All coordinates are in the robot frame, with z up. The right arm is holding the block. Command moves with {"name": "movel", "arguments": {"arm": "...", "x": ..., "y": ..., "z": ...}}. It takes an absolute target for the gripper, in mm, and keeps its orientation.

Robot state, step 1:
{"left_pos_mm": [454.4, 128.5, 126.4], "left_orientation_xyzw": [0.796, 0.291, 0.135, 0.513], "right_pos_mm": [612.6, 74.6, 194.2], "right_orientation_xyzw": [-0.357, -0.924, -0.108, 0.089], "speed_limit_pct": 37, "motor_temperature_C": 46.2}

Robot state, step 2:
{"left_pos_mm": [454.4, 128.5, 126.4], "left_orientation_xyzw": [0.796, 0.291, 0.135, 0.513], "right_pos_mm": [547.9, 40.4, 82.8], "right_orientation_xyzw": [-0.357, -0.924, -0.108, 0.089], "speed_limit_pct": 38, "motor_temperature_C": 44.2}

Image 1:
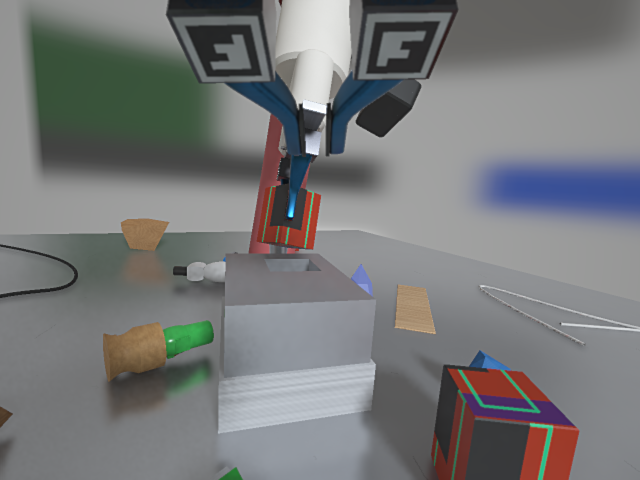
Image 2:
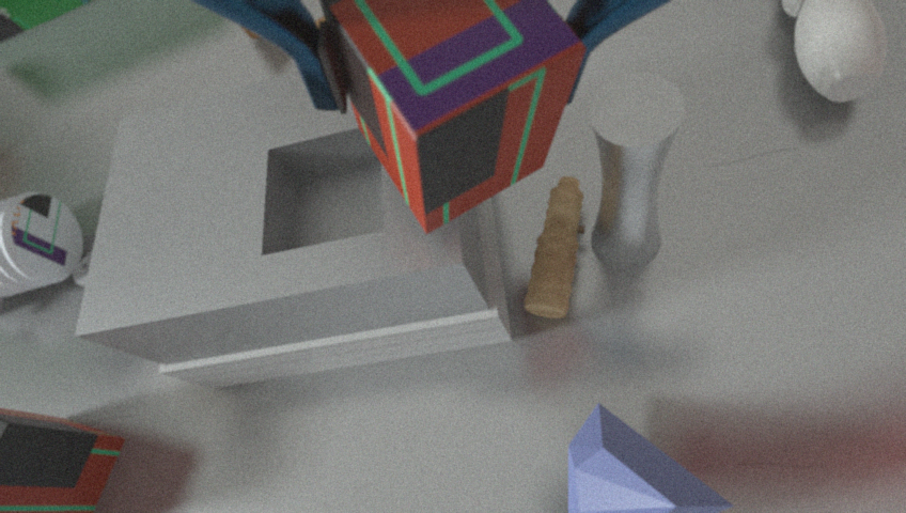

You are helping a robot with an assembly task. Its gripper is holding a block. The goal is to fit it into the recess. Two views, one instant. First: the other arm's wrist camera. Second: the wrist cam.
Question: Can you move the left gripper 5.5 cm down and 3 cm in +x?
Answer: {"name": "movel", "arguments": {"arm": "left", "x": 484.4, "y": 128.5, "z": 71.4}}
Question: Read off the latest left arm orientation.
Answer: [0.796, 0.291, 0.135, 0.513]
